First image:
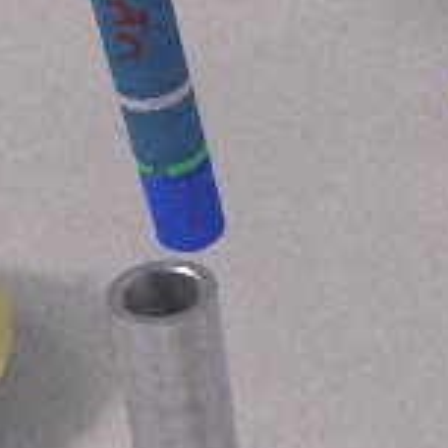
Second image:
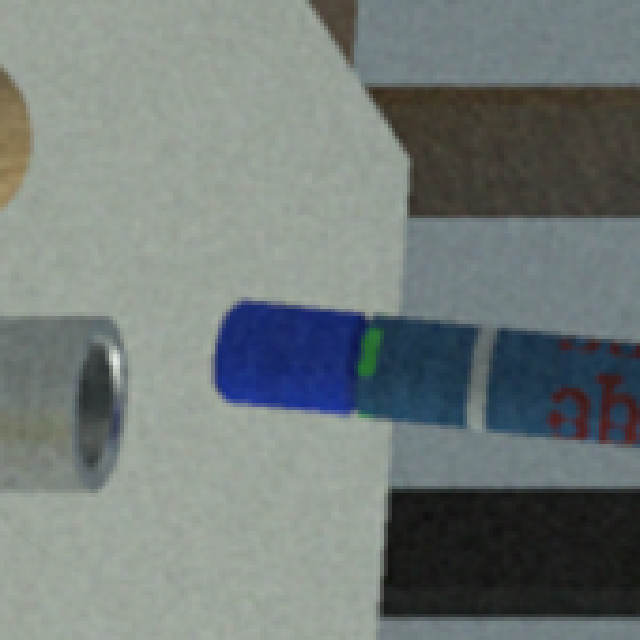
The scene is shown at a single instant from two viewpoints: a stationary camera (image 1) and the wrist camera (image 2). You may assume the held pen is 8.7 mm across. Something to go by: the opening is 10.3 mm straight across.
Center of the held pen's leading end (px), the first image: [193, 235]

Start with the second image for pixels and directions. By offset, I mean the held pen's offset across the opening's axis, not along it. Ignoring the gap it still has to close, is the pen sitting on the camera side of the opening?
No

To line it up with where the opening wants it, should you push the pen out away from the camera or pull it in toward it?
Pull in
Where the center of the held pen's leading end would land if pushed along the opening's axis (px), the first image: [201, 296]
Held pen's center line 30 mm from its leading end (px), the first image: [137, 22]
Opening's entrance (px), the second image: [100, 403]

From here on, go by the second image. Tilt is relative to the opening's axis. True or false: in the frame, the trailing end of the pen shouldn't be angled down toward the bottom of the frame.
True

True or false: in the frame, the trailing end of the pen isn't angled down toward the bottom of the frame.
False
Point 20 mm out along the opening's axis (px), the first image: [141, 154]
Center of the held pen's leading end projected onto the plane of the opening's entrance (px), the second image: [115, 349]
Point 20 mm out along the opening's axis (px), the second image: [343, 403]
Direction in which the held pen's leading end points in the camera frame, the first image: [0.12, 0.71, 0.70]

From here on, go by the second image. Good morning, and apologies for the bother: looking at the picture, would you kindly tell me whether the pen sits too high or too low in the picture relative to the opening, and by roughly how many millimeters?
Too high, by 4.4 mm
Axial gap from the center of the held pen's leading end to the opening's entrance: 9.1 mm
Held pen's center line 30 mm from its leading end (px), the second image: [579, 388]
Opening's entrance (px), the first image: [162, 291]

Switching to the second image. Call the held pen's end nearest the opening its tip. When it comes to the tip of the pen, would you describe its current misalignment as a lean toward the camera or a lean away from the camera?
Toward

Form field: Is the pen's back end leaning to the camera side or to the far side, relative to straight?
The back end leans 2° to the far side.
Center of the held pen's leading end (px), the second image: [223, 349]
